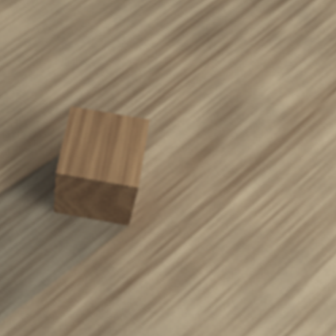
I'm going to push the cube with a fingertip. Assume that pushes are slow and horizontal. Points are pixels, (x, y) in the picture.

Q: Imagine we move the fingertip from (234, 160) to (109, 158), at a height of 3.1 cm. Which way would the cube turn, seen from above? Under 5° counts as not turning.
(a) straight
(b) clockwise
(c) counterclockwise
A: a

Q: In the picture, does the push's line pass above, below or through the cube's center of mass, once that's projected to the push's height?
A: Through it

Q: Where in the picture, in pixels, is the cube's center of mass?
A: (100, 167)

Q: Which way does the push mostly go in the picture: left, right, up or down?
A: left
